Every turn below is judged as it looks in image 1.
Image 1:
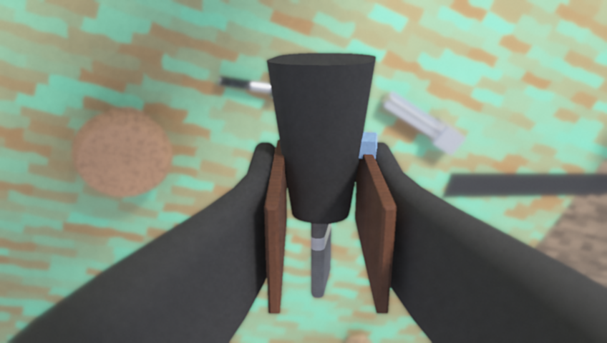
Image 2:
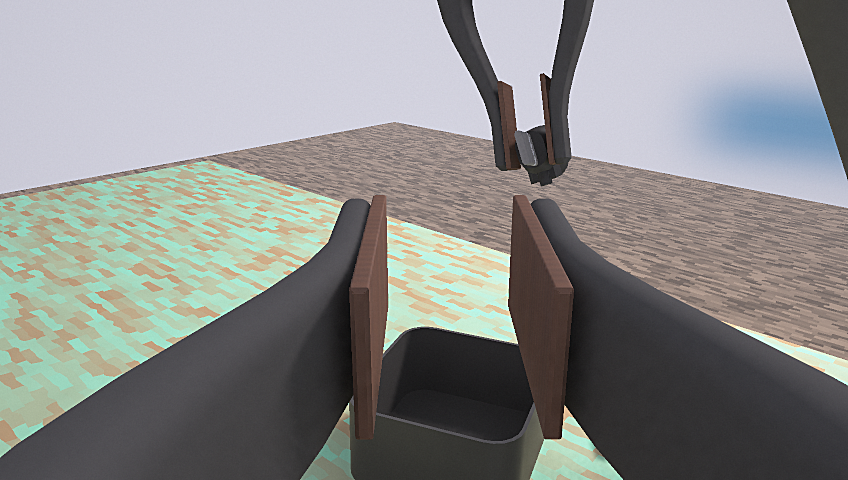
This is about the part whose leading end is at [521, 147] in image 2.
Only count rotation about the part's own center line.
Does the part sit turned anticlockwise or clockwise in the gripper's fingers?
clockwise
